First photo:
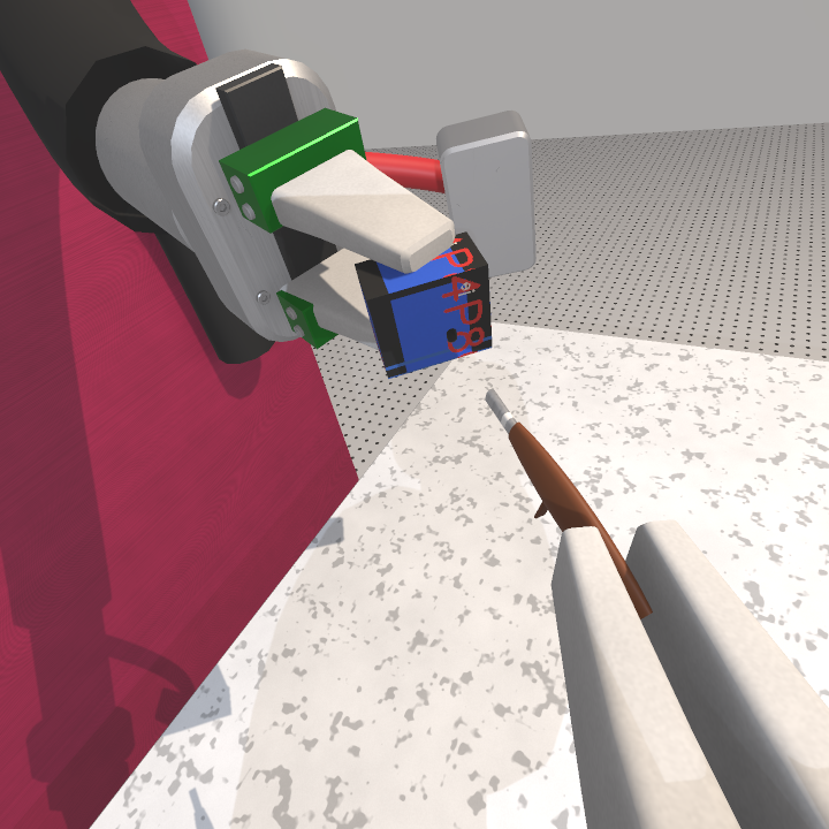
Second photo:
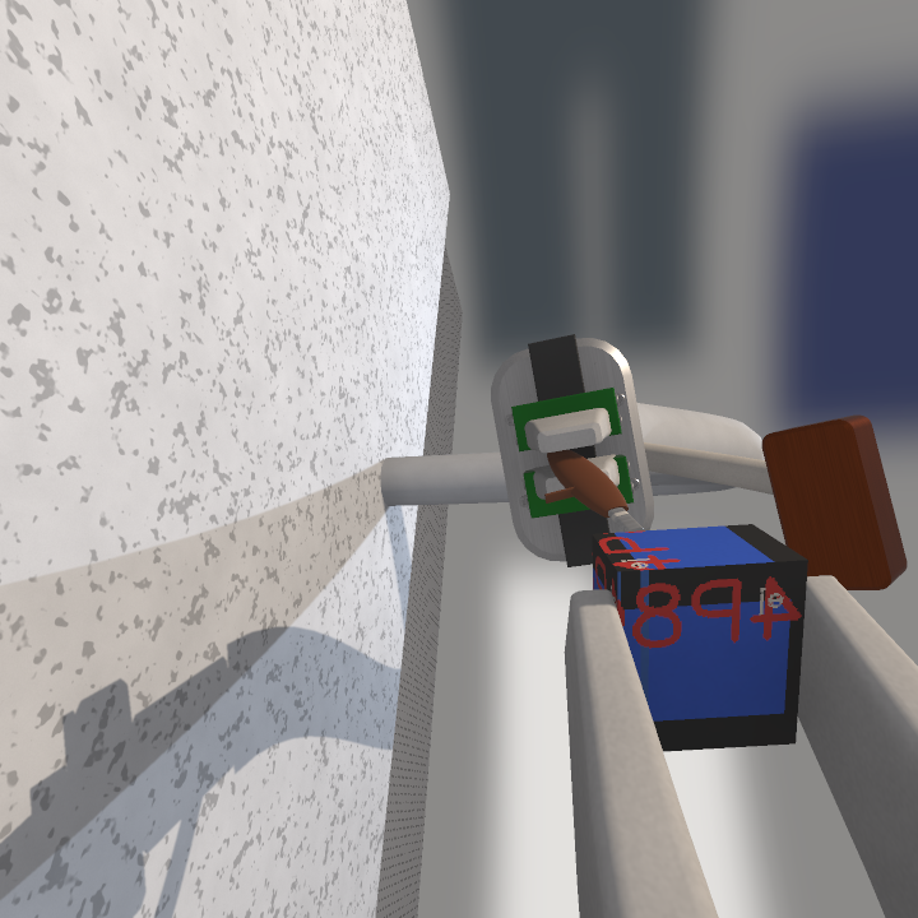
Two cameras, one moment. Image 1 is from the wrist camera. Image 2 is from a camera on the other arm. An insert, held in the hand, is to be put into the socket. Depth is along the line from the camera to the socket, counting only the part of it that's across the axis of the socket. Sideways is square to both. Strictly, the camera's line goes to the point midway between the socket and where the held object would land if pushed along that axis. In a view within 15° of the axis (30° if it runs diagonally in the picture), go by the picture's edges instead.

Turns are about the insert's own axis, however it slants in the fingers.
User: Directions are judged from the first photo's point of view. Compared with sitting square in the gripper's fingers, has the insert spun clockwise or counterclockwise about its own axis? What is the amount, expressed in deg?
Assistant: Clockwise, 4°

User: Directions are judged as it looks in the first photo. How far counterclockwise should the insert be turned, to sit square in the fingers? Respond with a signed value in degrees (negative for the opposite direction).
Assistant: +4

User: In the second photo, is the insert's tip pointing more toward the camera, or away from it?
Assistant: Toward

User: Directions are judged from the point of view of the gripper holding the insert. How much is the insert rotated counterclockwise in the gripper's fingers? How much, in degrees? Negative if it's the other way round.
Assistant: -4
